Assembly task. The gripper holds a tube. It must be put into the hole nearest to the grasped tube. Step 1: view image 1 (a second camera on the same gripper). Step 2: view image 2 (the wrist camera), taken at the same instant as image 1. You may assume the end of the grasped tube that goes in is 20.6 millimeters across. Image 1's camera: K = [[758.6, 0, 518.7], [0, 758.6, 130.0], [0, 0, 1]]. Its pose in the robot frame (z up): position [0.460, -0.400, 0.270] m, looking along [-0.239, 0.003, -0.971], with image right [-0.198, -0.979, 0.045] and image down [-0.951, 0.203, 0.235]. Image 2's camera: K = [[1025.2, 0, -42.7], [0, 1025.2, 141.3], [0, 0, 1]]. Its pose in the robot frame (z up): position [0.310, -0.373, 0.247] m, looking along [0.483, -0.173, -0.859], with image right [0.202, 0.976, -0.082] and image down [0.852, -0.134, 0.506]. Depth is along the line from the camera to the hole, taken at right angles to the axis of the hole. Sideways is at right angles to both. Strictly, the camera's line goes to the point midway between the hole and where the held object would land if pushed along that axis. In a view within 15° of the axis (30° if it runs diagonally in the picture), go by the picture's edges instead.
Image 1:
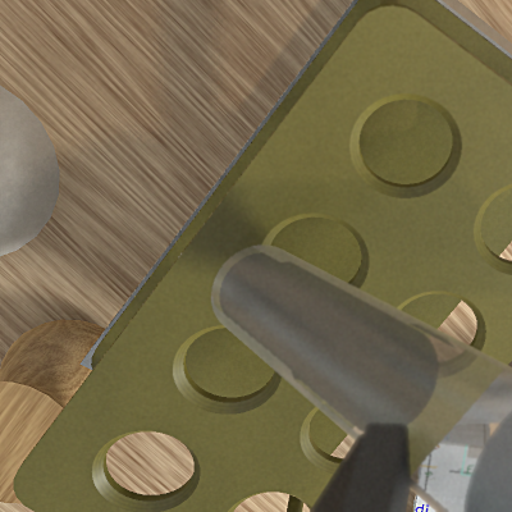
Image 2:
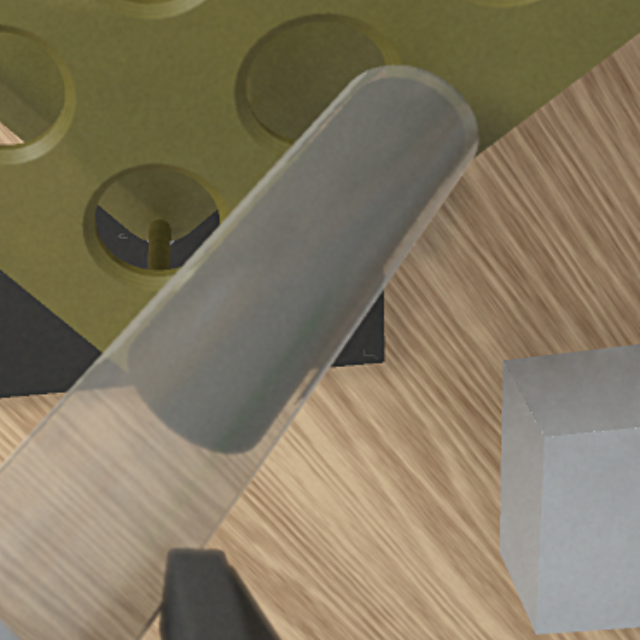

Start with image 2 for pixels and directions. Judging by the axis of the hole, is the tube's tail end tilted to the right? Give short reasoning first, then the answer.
Leading end at (408, 123)
50 mm back along its center line: (251, 319)
If it were straight, that would be at (502, 313)
The difference has a component of 238.3 px to the left
At about 9.12 px/mm, that's 238.3 / 9.12 = 26.1 mm
Its tail end leans asin(26.1 / 50) = 31° that way, so its leading end points to the right
Final answer: no
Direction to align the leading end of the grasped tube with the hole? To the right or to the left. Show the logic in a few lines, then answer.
Leading end at (408, 123), hole at (317, 90)
Gap along the axis ≈ 10.9 mm
Pushed straight in, it lands at (394, 95)
Its miss has a component of 68.8 px to the right
Scale that way ≈ 6.62 px/mm
Offset = 68.8 / 6.62 = 10.4 mm
Final answer: left
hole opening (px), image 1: (314, 262)
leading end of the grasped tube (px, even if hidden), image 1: (256, 288)
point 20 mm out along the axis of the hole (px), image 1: (304, 305)
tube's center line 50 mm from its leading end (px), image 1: (353, 354)
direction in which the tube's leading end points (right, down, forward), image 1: [-0.61, -0.07, 0.79]
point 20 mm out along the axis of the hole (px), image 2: (335, 143)
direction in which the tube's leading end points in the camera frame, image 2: [0.64, -0.49, 0.59]
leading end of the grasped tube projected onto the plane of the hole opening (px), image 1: (264, 266)
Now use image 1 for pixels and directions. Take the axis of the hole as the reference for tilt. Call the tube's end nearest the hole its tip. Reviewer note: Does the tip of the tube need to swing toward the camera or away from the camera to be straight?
The tip needs to swing 22° toward the camera.
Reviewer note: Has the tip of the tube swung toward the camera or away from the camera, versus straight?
The tip has swung 22° away from the camera.
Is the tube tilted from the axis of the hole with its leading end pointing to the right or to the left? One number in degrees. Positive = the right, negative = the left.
-24
